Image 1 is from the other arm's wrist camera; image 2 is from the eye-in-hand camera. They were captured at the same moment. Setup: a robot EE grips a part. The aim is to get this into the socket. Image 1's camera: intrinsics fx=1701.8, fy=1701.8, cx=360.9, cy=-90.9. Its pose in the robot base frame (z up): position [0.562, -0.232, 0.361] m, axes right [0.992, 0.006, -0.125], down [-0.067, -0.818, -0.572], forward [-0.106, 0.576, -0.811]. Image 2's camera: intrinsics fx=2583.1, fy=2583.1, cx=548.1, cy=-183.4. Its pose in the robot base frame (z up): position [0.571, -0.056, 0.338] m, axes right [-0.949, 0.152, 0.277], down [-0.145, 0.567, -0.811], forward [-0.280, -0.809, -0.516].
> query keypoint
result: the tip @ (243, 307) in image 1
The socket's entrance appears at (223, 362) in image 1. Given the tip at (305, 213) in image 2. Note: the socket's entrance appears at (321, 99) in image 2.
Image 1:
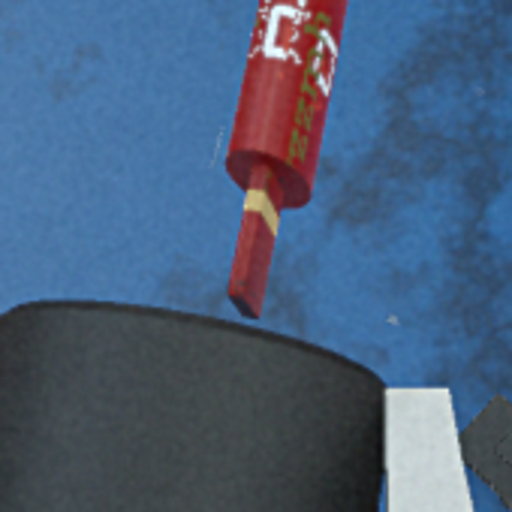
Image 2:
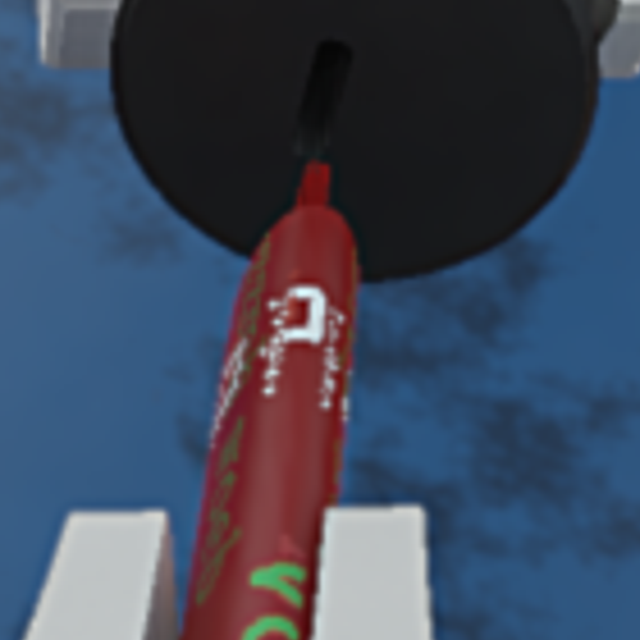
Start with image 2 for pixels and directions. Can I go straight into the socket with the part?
No. Shift the part 5.1 mm closer to the camera. Then push it straight in.
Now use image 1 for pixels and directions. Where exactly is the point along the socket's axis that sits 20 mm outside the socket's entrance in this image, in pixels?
(271, 125)
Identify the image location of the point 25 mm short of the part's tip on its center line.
(298, 33)
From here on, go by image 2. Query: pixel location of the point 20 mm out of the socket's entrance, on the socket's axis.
(299, 277)
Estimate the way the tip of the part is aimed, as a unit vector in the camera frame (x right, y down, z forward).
[-0.01, -0.42, 0.91]
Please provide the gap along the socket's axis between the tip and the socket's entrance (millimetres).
5.6 mm
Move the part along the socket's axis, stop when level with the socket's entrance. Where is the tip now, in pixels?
(311, 165)
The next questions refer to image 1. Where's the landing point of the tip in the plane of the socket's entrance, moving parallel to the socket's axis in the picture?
(229, 375)
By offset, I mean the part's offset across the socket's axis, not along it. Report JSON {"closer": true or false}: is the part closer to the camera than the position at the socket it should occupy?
{"closer": false}
